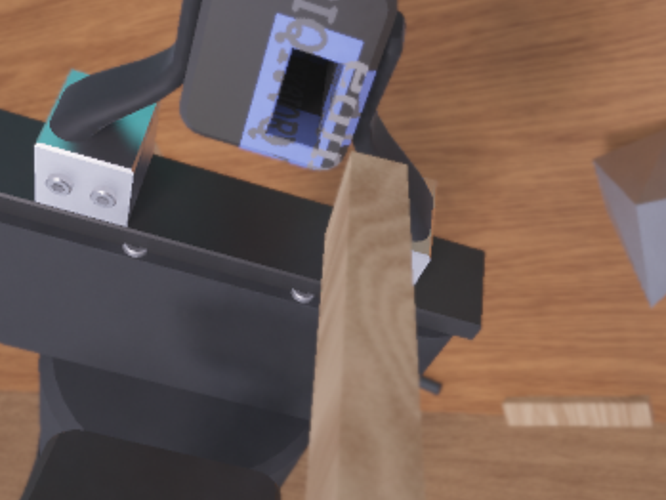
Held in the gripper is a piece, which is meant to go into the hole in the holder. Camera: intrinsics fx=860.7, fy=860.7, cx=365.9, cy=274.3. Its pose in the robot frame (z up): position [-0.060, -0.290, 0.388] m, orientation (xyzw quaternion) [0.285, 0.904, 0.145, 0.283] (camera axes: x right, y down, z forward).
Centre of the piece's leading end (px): (364, 200)
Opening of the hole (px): (304, 100)
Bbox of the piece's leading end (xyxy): [325, 151, 406, 246]
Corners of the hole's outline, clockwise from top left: (292, 48), (344, 65), (316, 149), (266, 134)
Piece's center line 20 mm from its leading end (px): (363, 295)
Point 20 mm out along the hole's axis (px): (293, 166)
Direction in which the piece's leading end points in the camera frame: [0.01, -0.63, 0.78]

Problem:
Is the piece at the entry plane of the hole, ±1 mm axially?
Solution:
No
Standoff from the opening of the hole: 17 mm
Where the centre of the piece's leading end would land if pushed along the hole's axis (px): (366, 141)
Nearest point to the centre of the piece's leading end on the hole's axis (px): (294, 156)
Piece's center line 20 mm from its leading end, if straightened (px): (361, 288)

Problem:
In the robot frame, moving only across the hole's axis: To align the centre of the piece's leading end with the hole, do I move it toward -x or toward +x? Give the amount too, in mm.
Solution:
2 mm +x

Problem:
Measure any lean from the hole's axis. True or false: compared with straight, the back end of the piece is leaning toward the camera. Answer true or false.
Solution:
false

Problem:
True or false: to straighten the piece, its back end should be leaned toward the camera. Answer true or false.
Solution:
true

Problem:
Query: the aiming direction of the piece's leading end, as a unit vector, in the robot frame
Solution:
[0.18, -0.42, -0.89]

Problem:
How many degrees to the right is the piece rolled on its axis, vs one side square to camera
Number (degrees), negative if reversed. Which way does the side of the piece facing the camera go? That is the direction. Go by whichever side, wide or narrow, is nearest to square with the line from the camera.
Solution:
15

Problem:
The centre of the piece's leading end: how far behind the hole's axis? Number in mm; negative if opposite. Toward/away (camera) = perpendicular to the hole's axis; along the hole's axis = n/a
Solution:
6

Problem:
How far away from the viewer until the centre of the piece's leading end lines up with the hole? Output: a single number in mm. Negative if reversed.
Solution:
-6

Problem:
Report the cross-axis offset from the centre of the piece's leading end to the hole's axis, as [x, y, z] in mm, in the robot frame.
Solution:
[1.6, -10.3, 4.7]

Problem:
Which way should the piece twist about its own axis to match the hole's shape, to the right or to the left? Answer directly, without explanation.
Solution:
Right

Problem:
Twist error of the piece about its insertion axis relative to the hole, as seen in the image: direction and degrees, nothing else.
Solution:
counterclockwise 3°

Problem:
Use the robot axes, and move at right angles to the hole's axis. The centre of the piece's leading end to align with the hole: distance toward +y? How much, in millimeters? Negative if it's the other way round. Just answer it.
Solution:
-10

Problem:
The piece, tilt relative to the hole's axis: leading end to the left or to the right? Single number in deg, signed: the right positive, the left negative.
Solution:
-1
